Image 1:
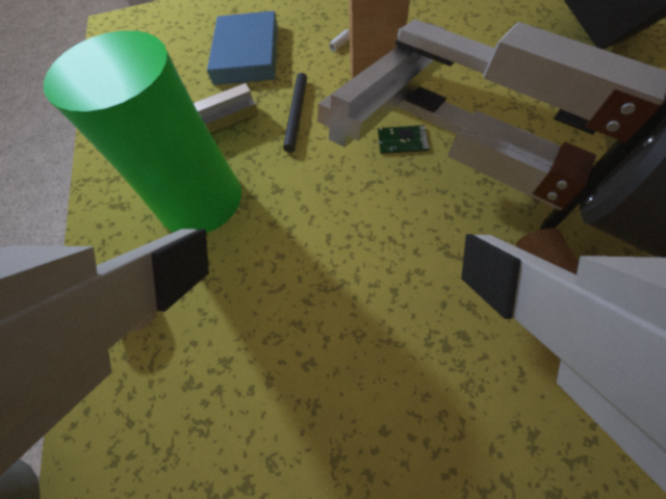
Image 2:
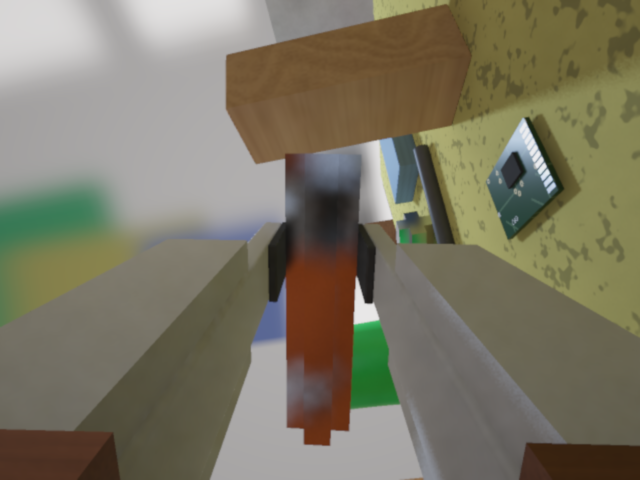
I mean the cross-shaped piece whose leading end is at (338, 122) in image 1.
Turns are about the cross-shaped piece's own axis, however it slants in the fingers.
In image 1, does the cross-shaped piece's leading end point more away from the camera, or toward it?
toward
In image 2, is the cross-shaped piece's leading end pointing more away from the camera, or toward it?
away
